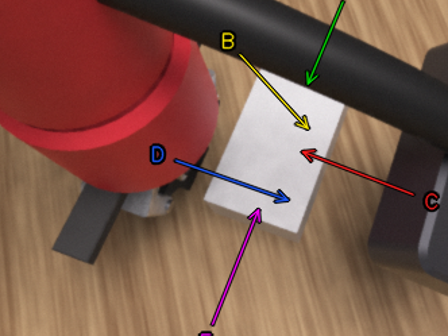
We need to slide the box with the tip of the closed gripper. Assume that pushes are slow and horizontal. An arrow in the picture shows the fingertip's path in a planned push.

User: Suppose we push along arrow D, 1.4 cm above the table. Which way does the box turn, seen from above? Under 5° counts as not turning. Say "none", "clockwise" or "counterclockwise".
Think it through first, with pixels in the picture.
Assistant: The push goes from [175, 160] to [287, 199].
In the picture, it goes mostly right.
The center of mass is at [283, 146].
The push's line passes below the center of mass.
Pushing right, below the center of mass, turns it counterclockwise.
Answer: counterclockwise
